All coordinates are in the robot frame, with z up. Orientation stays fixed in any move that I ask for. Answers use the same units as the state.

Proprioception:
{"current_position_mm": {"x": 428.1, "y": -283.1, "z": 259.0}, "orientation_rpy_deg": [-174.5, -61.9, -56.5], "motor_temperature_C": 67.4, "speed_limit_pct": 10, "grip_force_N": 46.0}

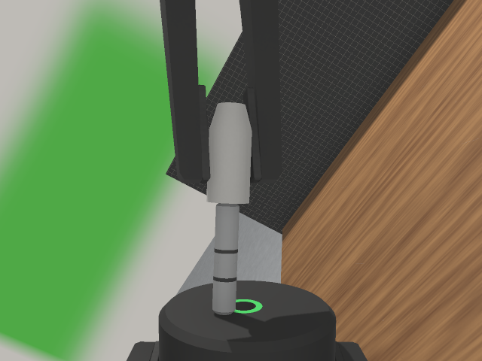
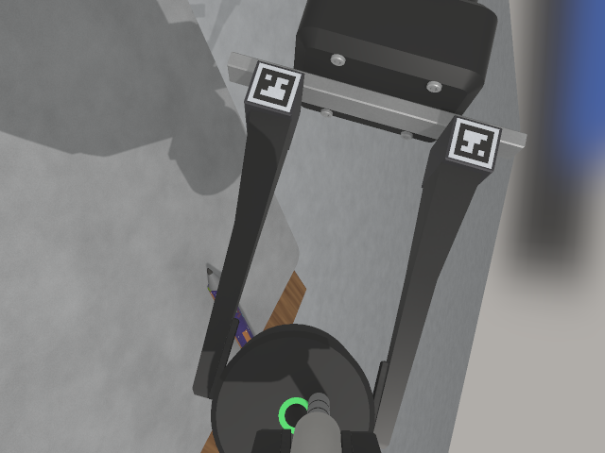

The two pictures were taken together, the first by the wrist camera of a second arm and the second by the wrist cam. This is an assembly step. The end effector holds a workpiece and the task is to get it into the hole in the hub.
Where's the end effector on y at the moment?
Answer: -283.1 mm
